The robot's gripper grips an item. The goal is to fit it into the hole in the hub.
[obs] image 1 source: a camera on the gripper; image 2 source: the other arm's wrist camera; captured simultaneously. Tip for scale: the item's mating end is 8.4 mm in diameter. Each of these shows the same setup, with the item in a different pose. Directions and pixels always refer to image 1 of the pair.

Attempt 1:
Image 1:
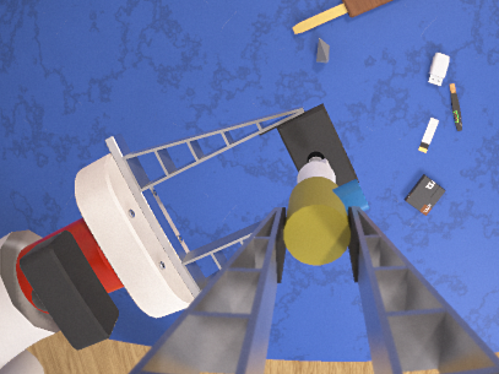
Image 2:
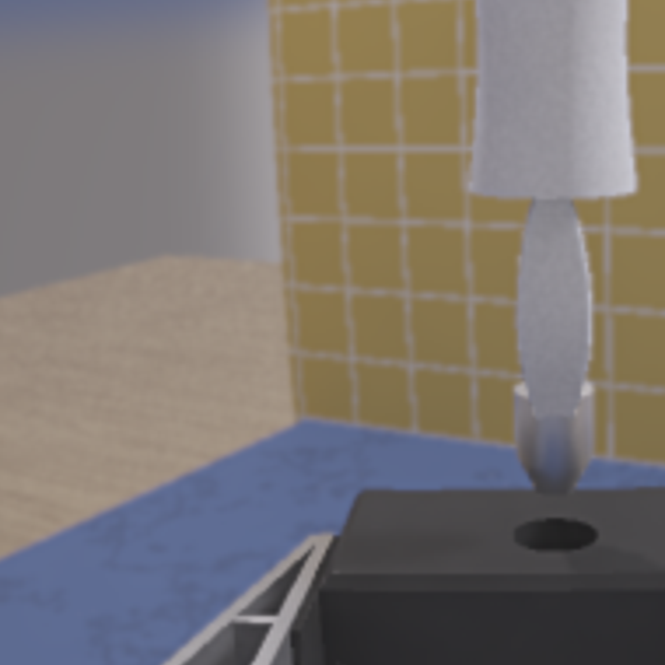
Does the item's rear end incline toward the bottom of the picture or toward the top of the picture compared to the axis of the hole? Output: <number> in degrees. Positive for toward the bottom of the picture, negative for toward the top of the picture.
0

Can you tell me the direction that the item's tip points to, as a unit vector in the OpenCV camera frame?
[0.00, -0.17, 0.98]

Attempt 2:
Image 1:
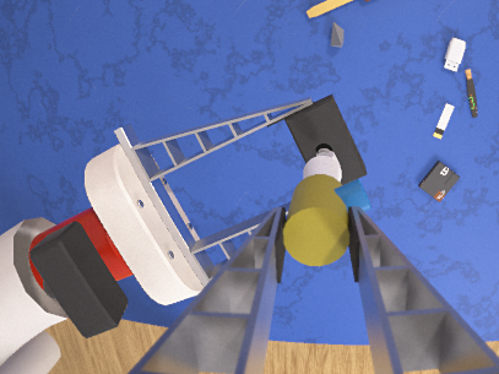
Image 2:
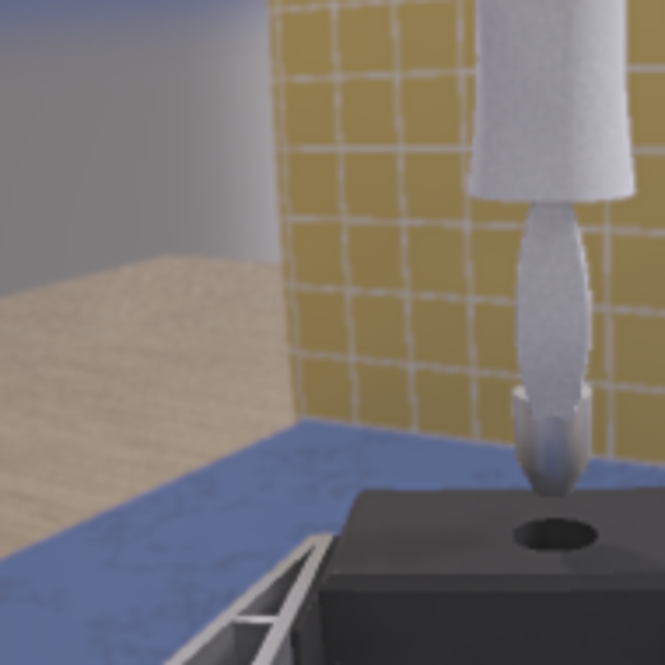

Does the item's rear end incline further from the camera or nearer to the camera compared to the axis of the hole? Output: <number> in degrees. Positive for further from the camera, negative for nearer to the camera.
0

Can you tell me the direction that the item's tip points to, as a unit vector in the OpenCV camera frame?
[0.05, -0.23, 0.97]
